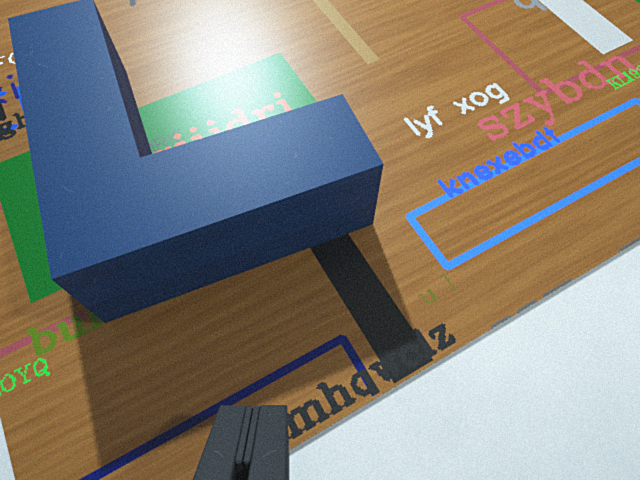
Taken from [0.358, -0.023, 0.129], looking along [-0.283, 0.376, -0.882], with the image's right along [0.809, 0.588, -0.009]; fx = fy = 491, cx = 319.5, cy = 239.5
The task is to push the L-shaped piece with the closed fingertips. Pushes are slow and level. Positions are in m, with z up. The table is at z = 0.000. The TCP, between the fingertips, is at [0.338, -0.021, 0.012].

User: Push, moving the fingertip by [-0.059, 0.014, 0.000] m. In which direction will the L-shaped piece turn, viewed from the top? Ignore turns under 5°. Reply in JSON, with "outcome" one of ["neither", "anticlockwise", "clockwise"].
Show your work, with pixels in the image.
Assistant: The push goes from [255, 433] to [118, 250].
In the image, it goes mostly up.
The center of mass is at [159, 165]. Projected to the push's height, it's at [162, 171].
The push's line passes left of the center of mass.
Pushing up, left of the center of mass, turns it clockwise.
Answer: {"outcome": "clockwise"}

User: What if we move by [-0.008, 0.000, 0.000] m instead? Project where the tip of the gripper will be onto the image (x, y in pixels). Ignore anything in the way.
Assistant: [228, 411]

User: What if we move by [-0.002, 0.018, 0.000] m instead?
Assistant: [296, 363]

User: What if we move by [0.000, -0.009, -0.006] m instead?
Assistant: [233, 469]

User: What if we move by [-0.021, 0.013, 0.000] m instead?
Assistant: [223, 334]

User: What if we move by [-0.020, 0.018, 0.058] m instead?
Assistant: [179, 189]

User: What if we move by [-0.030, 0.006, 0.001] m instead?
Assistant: [176, 332]
